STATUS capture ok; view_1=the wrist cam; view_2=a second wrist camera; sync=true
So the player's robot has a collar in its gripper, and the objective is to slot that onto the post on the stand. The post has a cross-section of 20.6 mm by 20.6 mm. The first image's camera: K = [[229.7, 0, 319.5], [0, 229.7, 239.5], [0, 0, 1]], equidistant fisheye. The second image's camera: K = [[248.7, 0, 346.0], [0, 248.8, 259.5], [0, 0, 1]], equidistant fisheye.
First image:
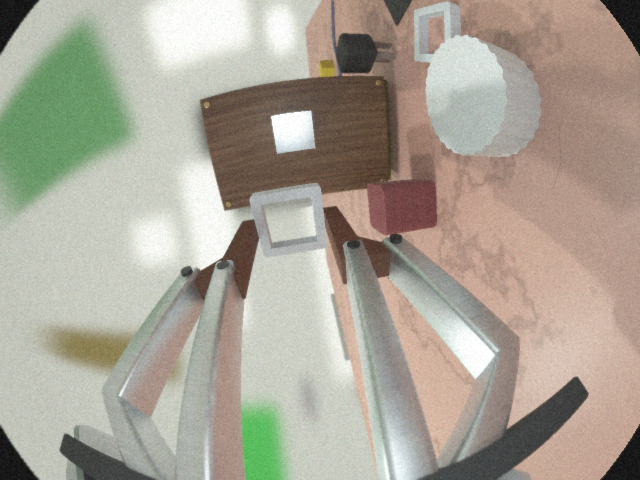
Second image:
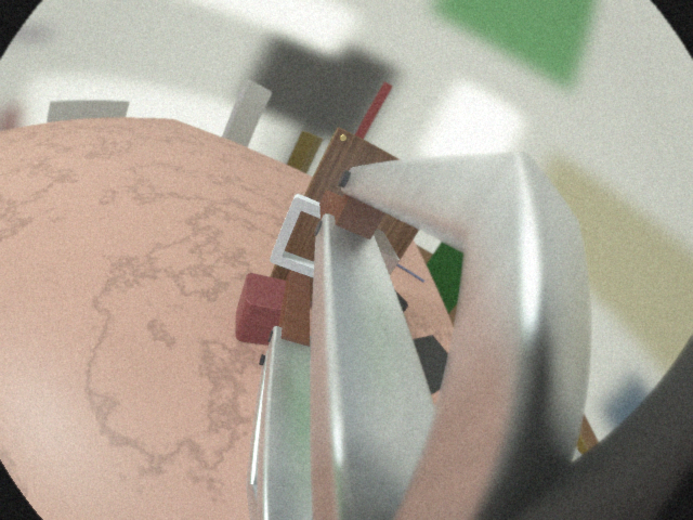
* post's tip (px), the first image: [293, 132]
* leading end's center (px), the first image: [290, 218]
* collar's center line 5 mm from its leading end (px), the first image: [290, 222]
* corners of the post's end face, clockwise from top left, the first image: [271, 116], [311, 110], [315, 148], [277, 153]
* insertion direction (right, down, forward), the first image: [-0.13, -0.49, 0.86]
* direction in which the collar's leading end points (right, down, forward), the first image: [-0.12, -0.48, 0.87]
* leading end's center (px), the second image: [315, 238]
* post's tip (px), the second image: [376, 267]
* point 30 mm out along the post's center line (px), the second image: [388, 298]
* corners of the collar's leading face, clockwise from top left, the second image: [296, 192], [362, 221], [332, 277], [270, 255]
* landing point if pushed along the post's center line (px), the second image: [316, 227]
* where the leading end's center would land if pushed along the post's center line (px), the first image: [289, 208]
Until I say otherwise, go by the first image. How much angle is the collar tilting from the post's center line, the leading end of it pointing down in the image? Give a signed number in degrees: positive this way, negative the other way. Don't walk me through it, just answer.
1
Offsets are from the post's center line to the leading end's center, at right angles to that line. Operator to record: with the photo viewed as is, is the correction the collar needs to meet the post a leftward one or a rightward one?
Rightward
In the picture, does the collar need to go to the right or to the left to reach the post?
It needs to go to the right.
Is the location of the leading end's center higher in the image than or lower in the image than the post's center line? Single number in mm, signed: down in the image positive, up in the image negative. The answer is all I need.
43.5
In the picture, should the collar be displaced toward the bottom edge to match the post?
No
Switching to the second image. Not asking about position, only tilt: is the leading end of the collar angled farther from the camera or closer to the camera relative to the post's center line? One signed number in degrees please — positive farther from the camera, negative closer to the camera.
0
